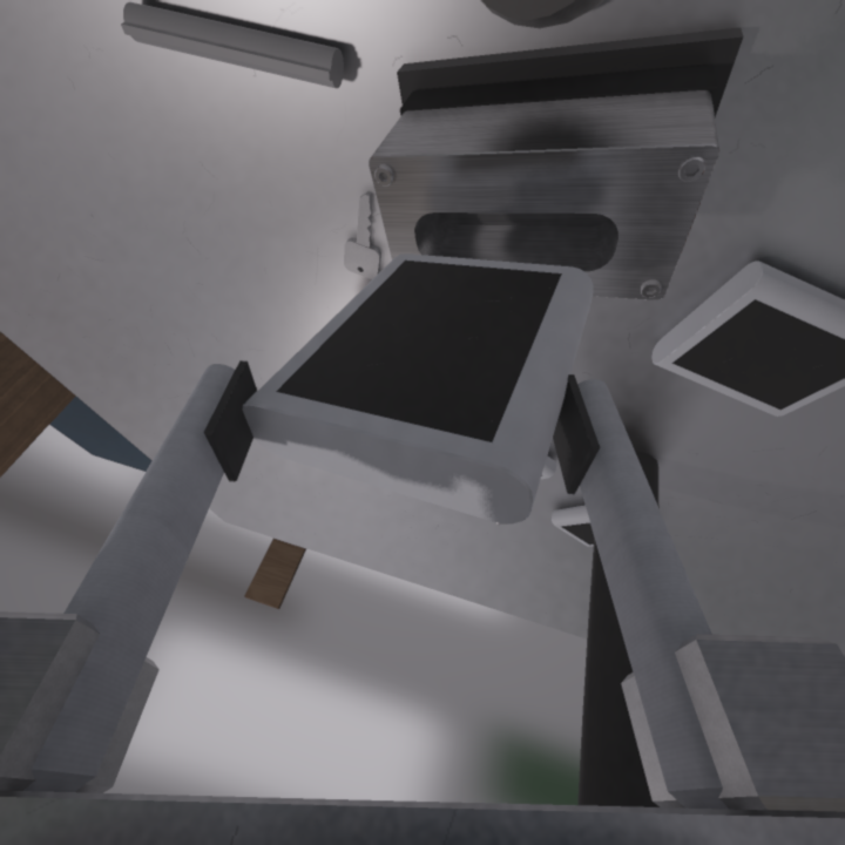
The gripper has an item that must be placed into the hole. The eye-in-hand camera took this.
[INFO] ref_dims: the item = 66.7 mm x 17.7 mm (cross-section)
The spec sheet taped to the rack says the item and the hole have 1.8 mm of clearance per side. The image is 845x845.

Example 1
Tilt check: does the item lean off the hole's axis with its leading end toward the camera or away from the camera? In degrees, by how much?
away, 9.0°
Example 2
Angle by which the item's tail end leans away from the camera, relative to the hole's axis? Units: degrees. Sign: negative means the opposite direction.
-9.0
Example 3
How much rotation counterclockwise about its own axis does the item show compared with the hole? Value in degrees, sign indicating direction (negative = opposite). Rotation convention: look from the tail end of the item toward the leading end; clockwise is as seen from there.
0.4
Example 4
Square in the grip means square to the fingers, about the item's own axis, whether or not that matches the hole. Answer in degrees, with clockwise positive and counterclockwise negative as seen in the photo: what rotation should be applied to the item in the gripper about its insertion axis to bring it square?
+8.6°
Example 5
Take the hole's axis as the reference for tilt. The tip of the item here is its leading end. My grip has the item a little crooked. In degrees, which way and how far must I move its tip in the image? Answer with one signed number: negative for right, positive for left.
7.8°
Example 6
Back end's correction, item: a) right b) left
a
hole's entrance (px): x=509, y=242
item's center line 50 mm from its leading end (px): x=422, y=380
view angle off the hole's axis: 33.8°
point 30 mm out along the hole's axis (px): x=491, y=298
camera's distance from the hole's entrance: 16.3 cm
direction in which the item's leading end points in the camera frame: [0.39, -0.67, 0.63]
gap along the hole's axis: 25.1 mm
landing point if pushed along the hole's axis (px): x=498, y=240
